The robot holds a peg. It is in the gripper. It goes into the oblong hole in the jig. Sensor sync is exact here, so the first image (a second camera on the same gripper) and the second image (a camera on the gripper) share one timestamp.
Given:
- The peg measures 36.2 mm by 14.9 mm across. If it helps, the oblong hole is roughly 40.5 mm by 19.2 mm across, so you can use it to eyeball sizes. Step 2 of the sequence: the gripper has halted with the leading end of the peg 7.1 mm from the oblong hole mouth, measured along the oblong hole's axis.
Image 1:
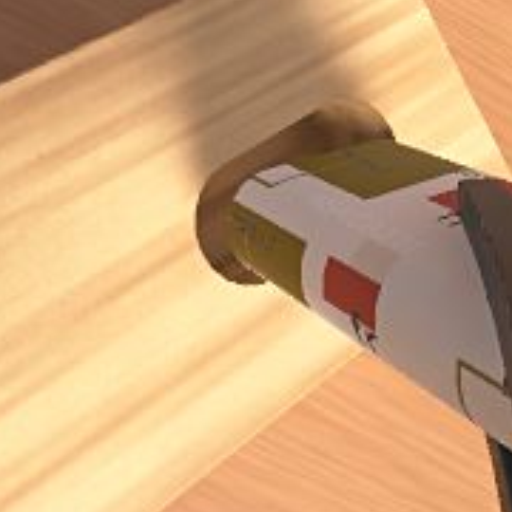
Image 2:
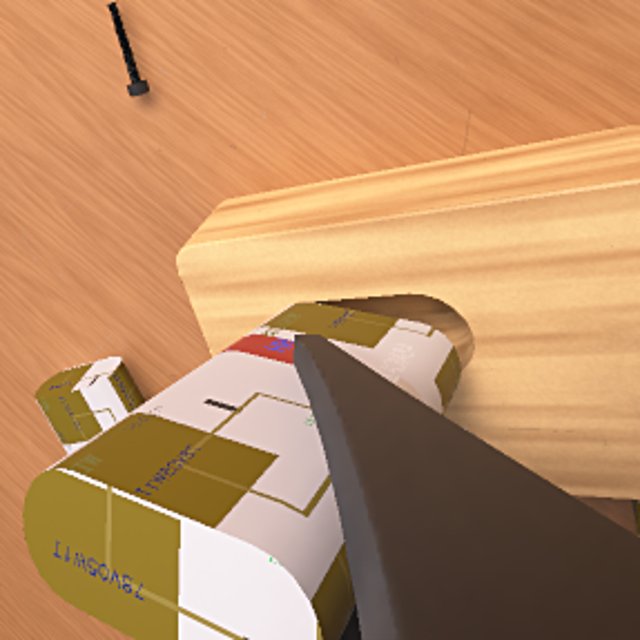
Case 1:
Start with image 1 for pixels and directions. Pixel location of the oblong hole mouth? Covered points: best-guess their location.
(303, 186)

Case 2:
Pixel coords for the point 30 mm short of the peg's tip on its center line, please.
(461, 266)

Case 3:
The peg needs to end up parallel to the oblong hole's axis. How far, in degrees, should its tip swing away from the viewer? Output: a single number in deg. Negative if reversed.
8

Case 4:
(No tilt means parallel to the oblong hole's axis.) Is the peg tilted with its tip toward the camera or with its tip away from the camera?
It's tilted 8° with its tip toward the camera.

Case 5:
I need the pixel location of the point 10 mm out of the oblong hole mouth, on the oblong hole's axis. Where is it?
(331, 184)

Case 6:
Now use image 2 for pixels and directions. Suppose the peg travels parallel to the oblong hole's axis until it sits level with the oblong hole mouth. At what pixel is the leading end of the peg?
(368, 328)

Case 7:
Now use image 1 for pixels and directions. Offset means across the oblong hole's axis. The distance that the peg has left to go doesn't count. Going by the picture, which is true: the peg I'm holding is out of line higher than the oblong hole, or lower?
lower

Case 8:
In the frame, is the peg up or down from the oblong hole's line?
It's down from the line in the frame.

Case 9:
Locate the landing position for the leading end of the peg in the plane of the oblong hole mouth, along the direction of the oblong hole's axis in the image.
(306, 201)

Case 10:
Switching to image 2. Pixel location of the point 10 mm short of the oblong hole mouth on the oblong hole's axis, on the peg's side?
(360, 368)

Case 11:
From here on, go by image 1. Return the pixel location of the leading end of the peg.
(326, 201)

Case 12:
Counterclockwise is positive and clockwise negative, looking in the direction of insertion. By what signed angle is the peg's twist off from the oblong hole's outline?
-15°

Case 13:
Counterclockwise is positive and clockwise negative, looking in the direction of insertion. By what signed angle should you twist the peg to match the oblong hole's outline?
+15°

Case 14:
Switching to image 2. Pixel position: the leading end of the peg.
(362, 349)

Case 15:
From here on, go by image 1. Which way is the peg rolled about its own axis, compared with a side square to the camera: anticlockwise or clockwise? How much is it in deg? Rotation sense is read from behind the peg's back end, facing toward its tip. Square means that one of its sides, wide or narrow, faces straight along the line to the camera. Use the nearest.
Anticlockwise, 34 deg

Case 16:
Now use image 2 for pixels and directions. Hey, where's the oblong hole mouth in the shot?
(369, 338)

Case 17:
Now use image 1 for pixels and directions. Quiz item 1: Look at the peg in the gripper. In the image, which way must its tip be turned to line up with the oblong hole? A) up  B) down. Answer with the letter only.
B

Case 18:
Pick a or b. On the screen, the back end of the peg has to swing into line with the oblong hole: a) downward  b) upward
b

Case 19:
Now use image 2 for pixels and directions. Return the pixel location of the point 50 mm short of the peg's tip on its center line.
(265, 454)

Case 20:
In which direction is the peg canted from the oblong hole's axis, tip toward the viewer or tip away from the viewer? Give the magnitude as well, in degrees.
Away, 16 deg

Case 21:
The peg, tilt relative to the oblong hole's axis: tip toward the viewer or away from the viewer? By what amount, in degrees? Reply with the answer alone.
Away, 16 deg
